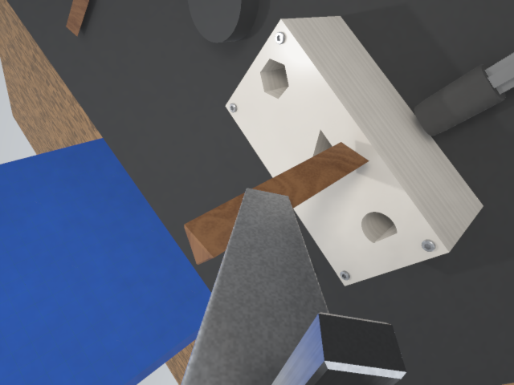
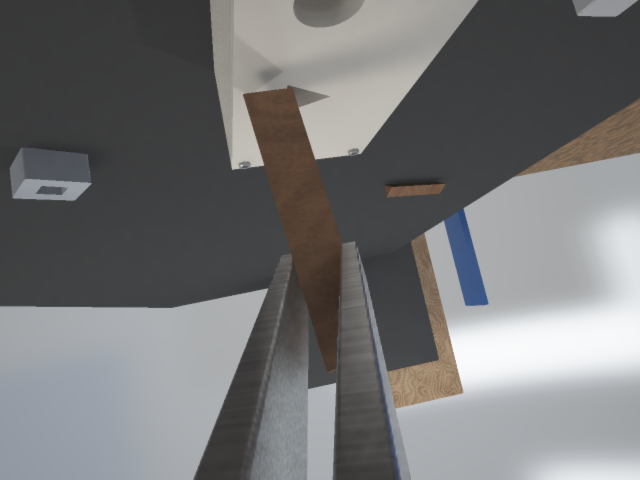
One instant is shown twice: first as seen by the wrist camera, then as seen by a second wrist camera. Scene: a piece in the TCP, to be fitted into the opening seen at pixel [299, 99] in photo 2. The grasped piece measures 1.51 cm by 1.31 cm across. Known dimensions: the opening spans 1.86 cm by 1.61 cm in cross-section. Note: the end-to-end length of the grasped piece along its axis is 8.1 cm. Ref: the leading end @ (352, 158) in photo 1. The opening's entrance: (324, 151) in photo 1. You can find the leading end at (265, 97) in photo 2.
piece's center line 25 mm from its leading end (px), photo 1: (314, 180)
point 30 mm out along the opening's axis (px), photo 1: (283, 171)
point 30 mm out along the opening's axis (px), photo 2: (317, 184)
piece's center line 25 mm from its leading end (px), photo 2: (289, 175)
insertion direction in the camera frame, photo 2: [-0.20, -0.97, 0.15]
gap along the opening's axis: 4.5 mm
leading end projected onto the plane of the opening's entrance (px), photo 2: (262, 84)
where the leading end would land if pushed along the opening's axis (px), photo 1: (357, 155)
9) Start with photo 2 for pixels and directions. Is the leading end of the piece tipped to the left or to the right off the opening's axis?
left
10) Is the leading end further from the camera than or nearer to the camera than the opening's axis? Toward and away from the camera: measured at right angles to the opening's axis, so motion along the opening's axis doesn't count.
nearer
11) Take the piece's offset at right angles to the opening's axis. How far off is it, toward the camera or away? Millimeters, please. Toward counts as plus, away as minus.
+13.6 mm
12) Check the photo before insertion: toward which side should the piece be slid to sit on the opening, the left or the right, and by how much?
The right, 10.6 mm
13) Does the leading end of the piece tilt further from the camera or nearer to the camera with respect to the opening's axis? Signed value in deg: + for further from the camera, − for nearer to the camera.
-1
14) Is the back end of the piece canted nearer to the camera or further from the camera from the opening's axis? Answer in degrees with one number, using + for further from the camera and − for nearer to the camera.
1
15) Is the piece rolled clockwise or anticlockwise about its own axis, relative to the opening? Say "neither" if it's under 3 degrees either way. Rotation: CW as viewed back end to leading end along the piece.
anticlockwise
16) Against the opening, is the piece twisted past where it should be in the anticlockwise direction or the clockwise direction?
anticlockwise
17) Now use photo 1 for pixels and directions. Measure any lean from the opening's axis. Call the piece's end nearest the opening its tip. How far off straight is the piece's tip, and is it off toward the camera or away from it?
6°, toward the camera
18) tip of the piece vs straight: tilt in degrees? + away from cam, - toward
-6°
